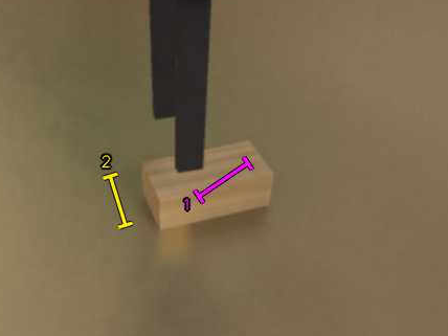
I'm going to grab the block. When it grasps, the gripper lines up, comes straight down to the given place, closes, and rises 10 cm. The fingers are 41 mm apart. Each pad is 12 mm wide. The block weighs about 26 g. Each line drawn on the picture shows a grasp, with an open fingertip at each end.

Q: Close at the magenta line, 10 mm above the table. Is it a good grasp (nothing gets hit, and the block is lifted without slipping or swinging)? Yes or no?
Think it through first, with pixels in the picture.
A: Open fingertips: (198, 196) and (247, 163)
Way in: a finger hits the block at (242, 143).
Answer: No
